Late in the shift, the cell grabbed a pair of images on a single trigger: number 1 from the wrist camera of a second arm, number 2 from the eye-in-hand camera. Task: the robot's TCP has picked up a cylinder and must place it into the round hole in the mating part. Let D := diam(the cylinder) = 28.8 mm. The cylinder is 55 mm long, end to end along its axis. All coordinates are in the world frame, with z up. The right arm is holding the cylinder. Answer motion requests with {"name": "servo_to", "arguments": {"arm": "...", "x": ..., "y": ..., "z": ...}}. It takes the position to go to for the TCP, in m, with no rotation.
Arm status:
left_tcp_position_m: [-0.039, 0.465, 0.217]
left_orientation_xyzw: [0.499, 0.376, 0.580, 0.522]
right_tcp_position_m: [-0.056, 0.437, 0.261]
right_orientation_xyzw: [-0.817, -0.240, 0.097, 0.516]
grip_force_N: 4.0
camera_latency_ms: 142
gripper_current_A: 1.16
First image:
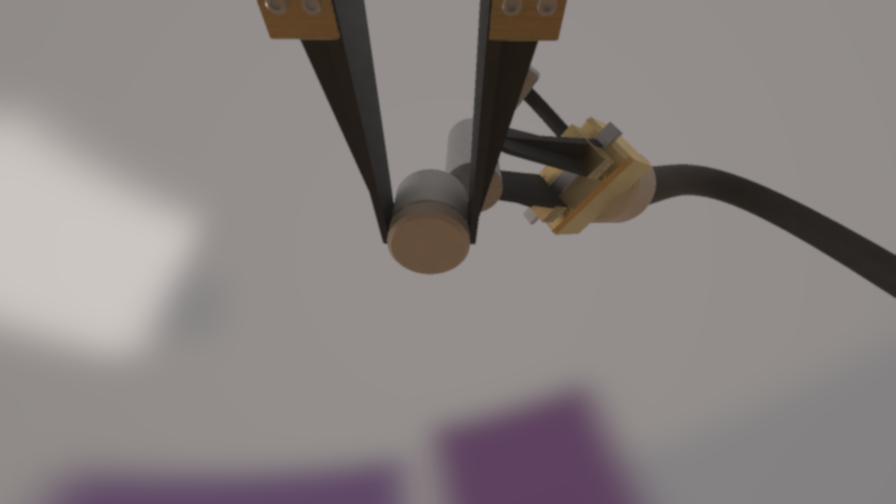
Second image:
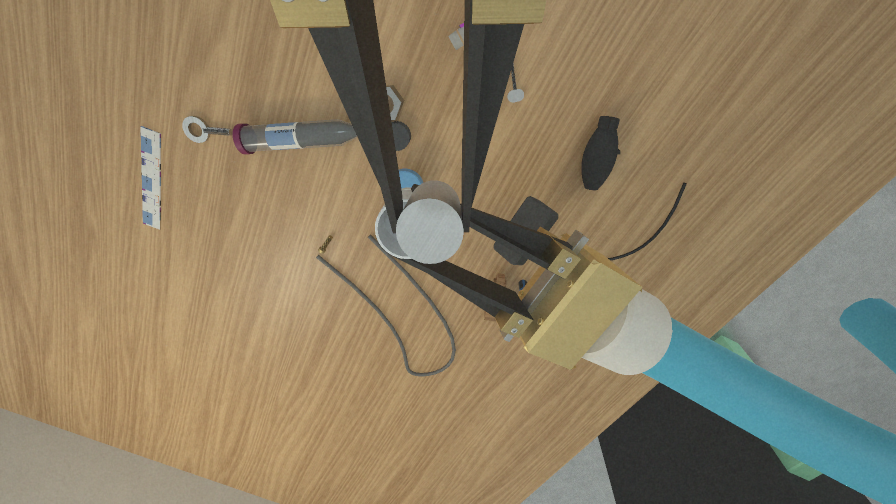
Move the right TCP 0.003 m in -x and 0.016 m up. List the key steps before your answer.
Now at [-0.056, 0.437, 0.261]
Move by [-0.003, 0.000, 0.016]
x: -0.056 - 0.003 = -0.059
y: 0.437 + 0.000 = 0.437
z: 0.261 + 0.016 = 0.277
Answer: {"name": "servo_to", "arguments": {"arm": "right", "x": -0.059, "y": 0.437, "z": 0.277}}
